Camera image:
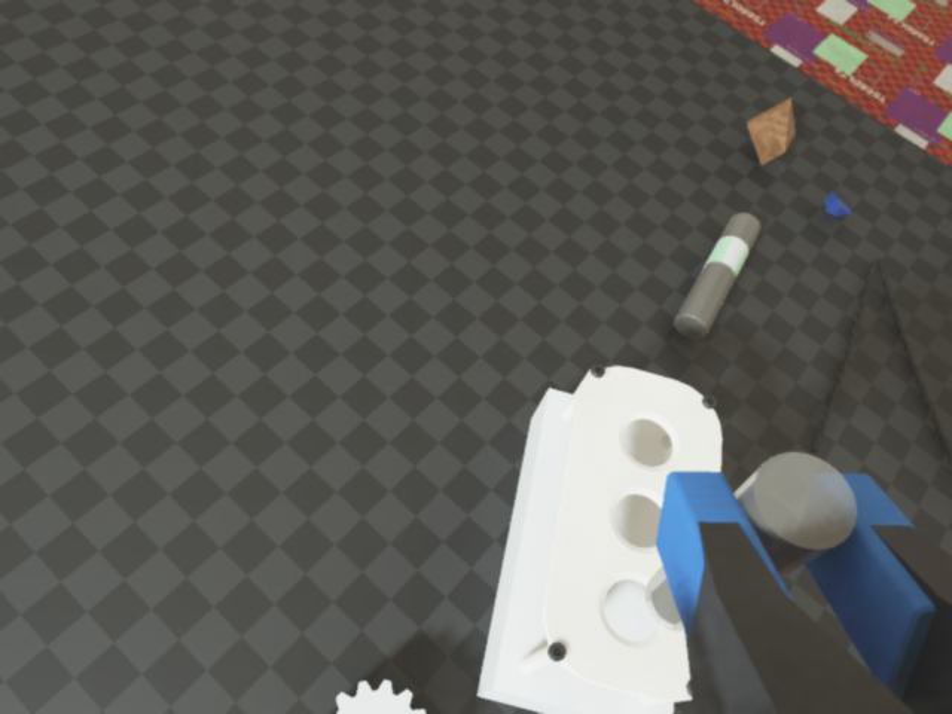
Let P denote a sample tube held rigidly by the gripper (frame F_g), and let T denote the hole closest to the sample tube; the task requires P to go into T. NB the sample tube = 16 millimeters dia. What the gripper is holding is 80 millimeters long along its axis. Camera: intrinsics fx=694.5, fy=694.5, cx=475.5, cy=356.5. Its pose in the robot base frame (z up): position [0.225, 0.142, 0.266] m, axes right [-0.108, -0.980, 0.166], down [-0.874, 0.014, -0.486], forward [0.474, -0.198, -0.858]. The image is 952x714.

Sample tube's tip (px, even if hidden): (675, 599)
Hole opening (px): (633, 609)
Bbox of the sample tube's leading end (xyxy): [647, 571, 703, 628]
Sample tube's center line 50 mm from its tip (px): (741, 548)
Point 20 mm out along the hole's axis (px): (660, 595)
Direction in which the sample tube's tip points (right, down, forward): [-0.01, 0.50, 0.86]
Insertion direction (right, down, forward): [-0.17, 0.49, 0.86]
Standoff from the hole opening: 24.3 mm
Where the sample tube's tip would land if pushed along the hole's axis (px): (640, 615)
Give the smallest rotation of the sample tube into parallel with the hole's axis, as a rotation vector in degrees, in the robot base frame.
[9, -2, 0]
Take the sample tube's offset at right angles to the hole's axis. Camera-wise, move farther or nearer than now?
Nearer
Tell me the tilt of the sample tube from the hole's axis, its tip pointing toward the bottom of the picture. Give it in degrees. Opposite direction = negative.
+4
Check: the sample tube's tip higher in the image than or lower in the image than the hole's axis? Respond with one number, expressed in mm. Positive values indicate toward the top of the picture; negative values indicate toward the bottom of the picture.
-2.3
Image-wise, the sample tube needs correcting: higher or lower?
Higher
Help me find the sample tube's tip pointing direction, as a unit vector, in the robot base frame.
[-0.03, -0.15, -0.99]
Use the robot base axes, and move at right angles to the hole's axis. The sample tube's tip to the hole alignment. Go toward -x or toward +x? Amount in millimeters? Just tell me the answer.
+x, 1.9 mm
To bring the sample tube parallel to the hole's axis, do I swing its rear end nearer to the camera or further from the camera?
Further
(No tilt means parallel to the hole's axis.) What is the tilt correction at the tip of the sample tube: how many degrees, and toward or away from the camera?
8° toward the camera
